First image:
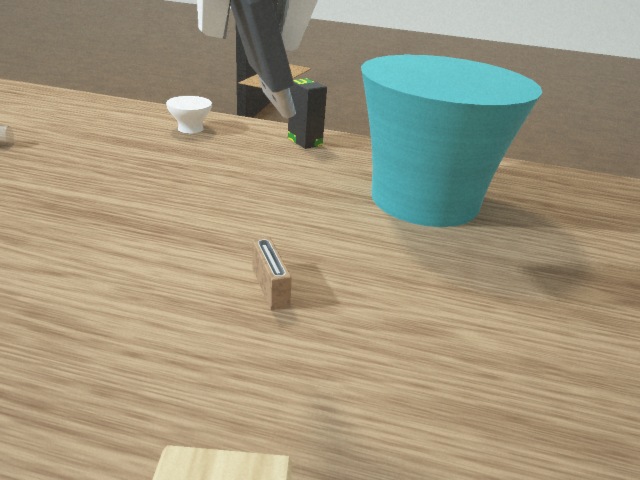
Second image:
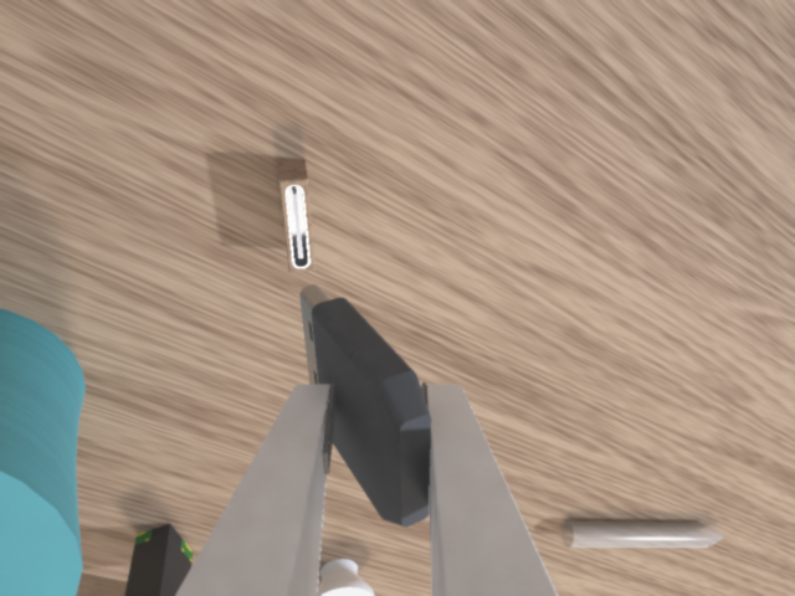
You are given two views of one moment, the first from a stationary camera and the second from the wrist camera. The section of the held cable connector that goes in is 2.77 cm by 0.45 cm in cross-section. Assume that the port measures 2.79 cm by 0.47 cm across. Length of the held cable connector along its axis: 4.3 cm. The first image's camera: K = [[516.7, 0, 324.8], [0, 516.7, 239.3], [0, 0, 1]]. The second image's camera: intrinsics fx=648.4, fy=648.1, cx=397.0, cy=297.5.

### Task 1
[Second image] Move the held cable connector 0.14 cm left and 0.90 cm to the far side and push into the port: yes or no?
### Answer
No. Tilt the held cable connector's tail end 19° left and 3° to the far side, pivoting on its tip. Then make that move, and push it straight in.
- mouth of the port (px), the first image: (271, 256)
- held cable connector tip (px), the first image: (278, 101)
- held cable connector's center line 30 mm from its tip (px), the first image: (252, 13)
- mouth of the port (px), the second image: (298, 228)
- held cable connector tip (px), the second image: (314, 341)
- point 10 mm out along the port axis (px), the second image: (299, 243)
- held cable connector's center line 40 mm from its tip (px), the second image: (406, 461)
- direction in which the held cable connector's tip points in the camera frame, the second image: [-0.47, -0.44, 0.76]
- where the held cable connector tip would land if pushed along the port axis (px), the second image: (300, 201)
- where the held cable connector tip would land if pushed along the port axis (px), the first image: (274, 269)

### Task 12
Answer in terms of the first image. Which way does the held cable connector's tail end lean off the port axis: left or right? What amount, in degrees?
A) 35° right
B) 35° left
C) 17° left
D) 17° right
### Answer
C

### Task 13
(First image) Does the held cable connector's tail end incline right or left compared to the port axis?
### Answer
left

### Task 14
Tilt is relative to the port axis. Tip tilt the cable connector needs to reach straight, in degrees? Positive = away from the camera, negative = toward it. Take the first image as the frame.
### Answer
-9°

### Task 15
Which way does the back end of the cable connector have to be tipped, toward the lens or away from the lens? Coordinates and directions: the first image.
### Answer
Away from the lens
